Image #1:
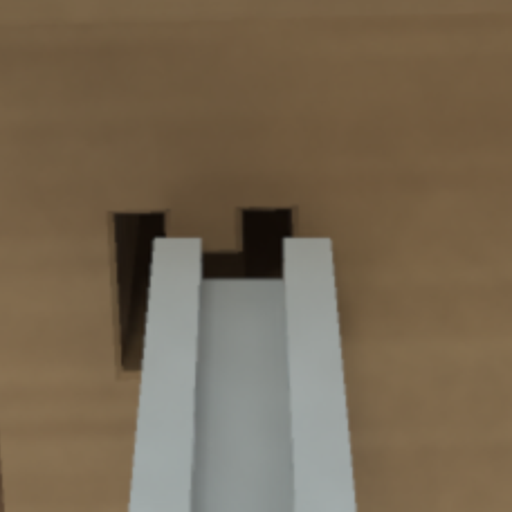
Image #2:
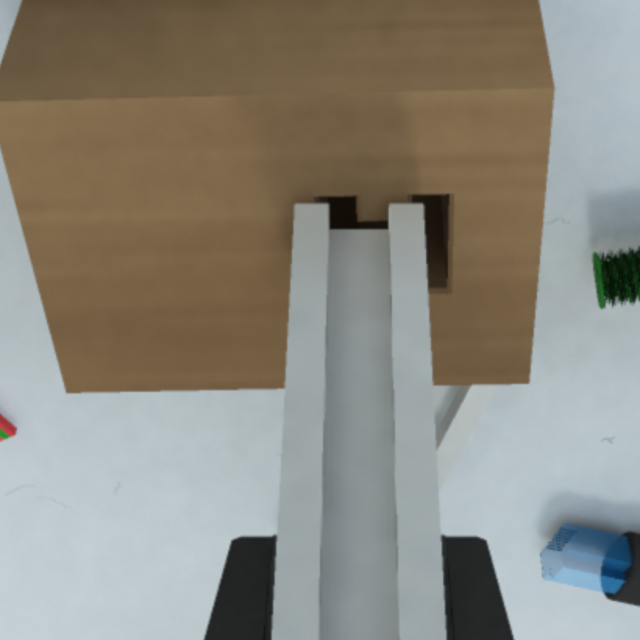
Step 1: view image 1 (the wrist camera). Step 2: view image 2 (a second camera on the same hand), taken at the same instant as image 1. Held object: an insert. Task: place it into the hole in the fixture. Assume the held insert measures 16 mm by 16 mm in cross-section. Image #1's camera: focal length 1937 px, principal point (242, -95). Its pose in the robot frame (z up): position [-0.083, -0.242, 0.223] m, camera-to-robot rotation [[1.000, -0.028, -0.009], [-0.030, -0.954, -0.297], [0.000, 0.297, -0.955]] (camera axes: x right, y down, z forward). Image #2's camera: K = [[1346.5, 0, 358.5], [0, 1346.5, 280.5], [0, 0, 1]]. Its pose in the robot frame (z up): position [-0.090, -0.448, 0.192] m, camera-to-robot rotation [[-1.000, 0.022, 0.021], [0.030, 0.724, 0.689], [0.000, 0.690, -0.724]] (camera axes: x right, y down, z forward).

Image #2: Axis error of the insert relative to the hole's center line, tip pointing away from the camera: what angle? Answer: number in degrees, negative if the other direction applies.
0.0
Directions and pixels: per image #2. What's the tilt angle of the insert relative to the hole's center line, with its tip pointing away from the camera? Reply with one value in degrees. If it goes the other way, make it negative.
0.0
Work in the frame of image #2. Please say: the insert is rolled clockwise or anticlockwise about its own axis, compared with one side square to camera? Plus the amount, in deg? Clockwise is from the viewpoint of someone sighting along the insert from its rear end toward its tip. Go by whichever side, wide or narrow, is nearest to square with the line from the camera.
0.0°
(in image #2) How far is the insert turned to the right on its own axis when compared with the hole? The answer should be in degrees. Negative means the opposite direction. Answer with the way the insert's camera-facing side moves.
1.7
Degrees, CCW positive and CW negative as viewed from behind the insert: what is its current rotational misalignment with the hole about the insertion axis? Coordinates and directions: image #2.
-1.7°
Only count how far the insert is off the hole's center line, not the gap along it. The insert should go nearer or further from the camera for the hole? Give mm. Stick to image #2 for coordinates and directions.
Further, 1.1 mm.
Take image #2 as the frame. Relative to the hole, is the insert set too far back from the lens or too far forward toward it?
Too far forward toward the lens, 1.1 mm.
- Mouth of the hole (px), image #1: (205, 294)
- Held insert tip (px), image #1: (242, 315)
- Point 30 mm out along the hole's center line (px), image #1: (198, 481)
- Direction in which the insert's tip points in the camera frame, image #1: [0.00, -0.30, 0.95]
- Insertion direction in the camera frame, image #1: [0.00, -0.30, 0.95]
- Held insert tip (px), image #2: (359, 251)
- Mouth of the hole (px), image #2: (385, 246)
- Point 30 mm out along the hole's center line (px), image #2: (388, 423)
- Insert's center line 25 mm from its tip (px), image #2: (359, 398)
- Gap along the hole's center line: 2.1 mm
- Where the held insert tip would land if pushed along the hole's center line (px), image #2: (359, 240)
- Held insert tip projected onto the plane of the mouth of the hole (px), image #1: (242, 304)
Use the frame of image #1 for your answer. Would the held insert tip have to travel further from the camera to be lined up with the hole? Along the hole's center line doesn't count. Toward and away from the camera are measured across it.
No
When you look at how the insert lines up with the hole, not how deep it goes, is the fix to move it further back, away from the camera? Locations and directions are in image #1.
No
